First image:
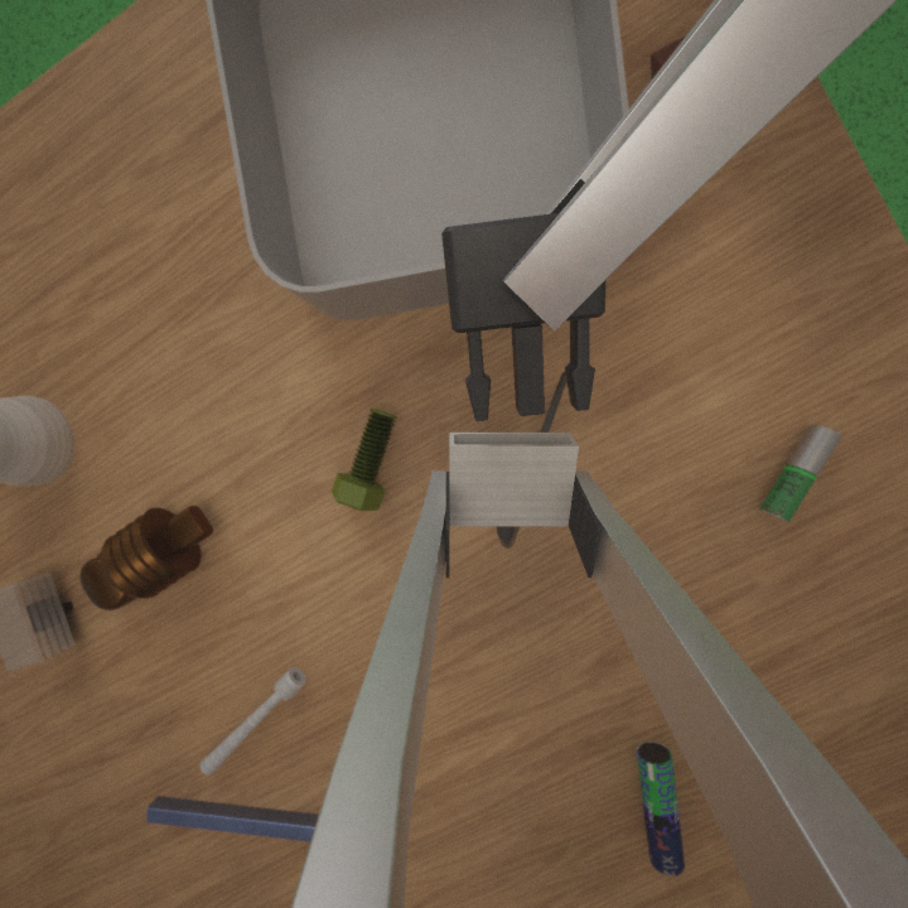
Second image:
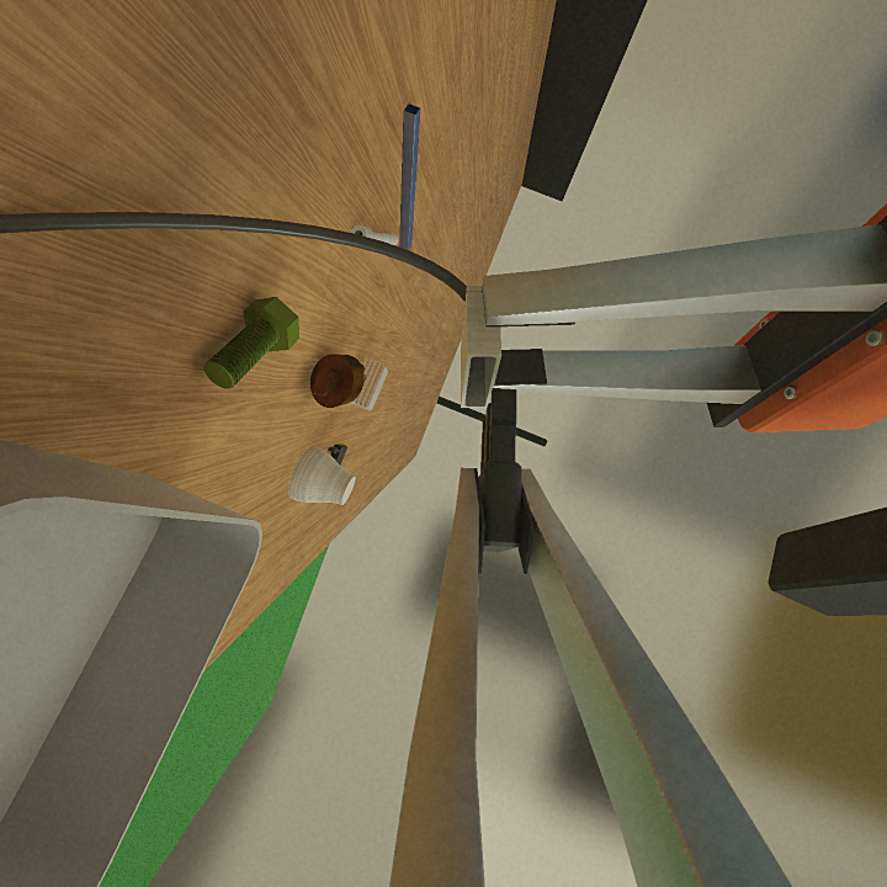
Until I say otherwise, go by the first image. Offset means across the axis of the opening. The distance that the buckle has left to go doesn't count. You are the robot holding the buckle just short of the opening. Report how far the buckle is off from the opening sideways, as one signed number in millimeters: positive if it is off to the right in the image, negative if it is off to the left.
+4.3 mm
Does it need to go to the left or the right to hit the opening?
left
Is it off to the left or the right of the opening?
right
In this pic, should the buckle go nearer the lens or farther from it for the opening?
Farther
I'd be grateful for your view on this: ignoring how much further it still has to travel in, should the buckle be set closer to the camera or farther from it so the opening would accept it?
farther
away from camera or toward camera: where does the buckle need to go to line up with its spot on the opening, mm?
away from camera, 4.9 mm
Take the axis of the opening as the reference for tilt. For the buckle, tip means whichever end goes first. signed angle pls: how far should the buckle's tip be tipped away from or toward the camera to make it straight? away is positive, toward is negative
+2°
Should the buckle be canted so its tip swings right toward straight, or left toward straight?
Left
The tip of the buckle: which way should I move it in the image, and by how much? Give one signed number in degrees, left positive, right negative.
7°
